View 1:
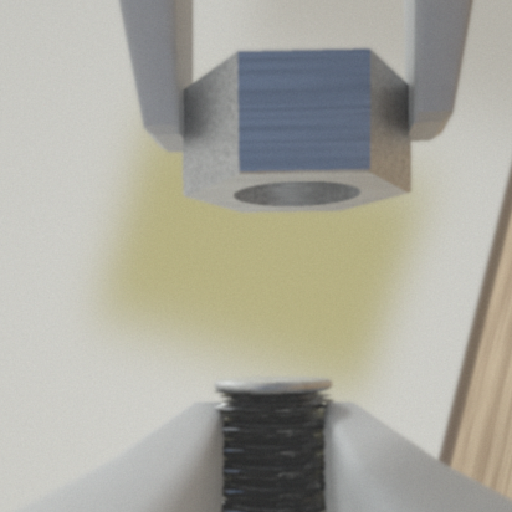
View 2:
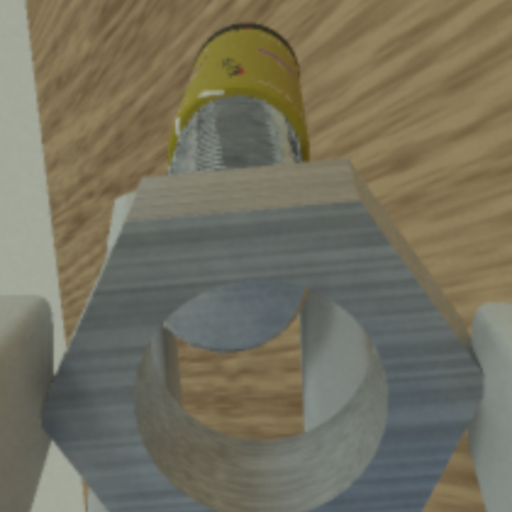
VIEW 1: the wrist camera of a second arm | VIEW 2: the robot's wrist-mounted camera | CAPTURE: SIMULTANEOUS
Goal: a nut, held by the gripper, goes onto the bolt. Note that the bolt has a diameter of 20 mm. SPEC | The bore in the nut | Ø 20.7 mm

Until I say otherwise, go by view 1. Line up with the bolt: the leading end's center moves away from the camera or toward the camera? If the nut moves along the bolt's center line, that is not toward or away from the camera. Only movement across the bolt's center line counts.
toward

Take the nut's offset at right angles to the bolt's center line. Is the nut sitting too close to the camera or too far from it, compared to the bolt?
Too far

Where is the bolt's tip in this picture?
(272, 379)

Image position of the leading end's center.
(296, 194)

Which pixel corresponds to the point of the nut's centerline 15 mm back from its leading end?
(296, 101)

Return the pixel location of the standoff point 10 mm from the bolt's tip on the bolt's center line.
(272, 317)

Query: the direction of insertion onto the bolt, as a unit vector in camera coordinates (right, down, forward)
[0.01, 1.00, 0.04]

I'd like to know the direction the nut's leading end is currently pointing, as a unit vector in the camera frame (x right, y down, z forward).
[0.01, 1.00, 0.04]

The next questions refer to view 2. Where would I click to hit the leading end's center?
(261, 336)

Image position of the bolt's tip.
(226, 273)

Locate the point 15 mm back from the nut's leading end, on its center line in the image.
(260, 393)

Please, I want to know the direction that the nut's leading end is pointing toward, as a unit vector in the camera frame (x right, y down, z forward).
[0.06, -0.25, 0.97]

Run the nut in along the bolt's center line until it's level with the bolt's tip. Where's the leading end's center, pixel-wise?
(262, 252)

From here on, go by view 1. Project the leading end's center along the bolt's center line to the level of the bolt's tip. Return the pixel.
(298, 378)
